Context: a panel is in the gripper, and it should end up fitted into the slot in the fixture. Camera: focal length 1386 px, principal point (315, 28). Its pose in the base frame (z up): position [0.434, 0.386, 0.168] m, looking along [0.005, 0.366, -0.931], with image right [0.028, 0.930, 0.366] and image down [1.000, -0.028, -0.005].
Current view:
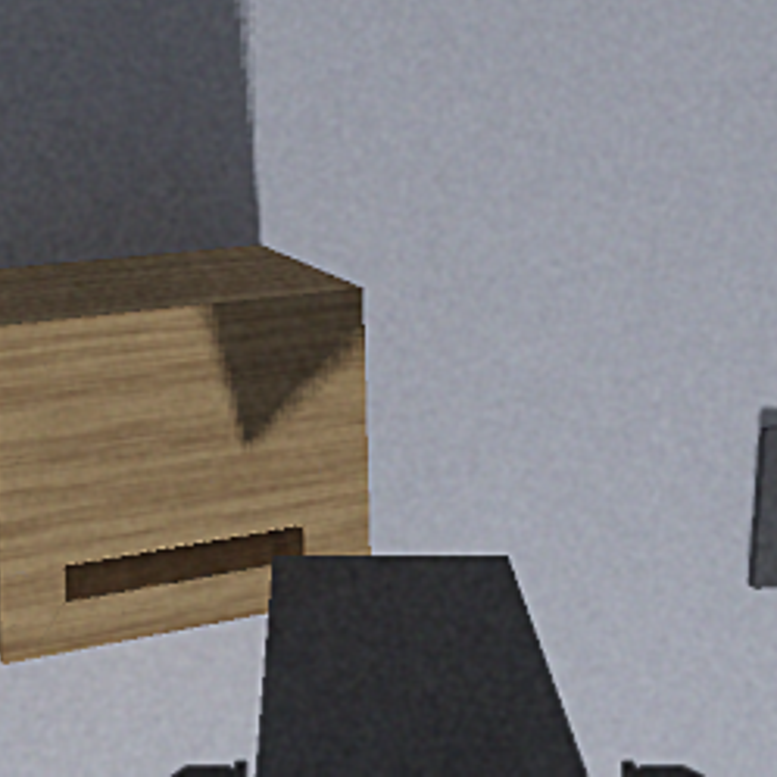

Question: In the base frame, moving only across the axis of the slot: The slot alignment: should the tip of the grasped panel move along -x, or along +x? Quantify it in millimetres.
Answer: +x, 0.5 mm
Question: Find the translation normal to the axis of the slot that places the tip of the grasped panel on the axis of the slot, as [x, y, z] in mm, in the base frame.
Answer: [0.5, -22.9, 0.0]
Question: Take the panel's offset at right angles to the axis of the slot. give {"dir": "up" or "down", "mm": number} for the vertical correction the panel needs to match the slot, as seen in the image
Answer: {"dir": "down", "mm": 1.2}
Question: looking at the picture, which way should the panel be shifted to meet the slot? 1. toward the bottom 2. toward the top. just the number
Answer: 1
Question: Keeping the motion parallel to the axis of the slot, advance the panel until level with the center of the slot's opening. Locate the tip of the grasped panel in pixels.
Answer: (351, 529)
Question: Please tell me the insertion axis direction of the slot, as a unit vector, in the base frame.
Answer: [0.00, 0.00, -1.00]
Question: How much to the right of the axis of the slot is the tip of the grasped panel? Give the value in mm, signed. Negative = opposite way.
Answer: 22.9
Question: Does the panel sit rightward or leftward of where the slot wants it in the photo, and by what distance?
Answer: Rightward, 22.9 mm
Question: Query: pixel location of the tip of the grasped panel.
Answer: (390, 562)
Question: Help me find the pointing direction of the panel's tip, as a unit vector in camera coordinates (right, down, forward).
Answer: [0.00, 0.00, 1.00]
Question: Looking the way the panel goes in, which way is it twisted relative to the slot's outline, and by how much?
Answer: Clockwise, 2°
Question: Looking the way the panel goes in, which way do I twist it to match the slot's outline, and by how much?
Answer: Counterclockwise, 2°
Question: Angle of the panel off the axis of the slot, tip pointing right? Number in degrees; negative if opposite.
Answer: 21
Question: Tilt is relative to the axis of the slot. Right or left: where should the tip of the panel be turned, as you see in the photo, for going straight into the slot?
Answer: left
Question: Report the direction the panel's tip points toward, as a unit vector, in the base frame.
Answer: [0.01, 0.37, -0.93]
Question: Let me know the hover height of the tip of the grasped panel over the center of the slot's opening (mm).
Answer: 12.7 mm
